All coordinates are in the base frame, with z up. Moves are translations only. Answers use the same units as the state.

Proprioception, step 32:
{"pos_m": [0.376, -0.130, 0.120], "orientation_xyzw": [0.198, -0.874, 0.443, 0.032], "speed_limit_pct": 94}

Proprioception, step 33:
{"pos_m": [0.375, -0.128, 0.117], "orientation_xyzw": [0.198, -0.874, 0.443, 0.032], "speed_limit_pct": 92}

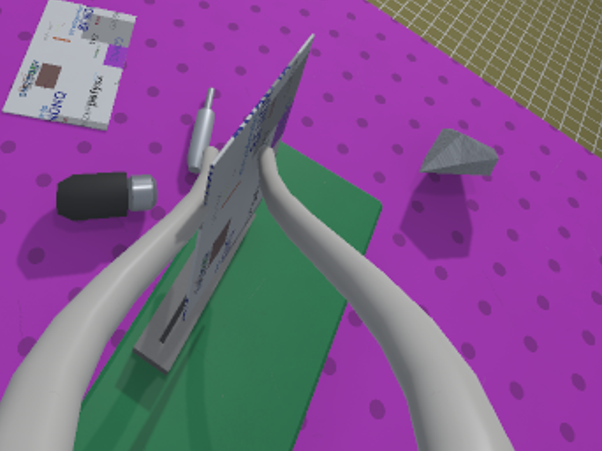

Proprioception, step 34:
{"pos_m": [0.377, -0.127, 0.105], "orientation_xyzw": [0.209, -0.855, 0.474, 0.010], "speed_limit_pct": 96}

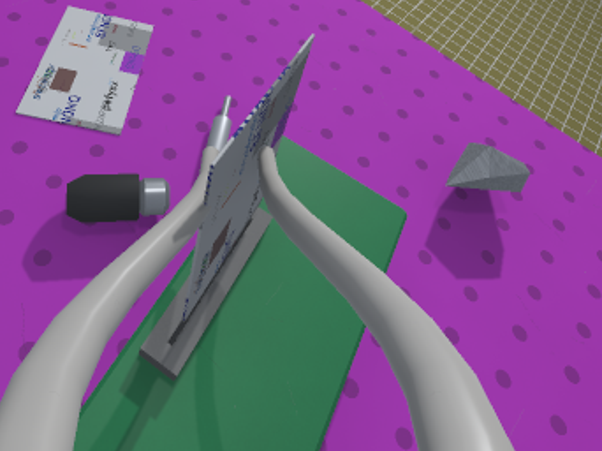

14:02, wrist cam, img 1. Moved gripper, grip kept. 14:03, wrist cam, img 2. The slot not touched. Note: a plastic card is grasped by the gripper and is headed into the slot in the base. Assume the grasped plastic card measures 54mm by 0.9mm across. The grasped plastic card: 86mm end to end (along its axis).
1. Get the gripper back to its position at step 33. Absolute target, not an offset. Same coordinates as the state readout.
[0.375, -0.128, 0.117]
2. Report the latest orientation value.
[0.209, -0.855, 0.474, 0.010]
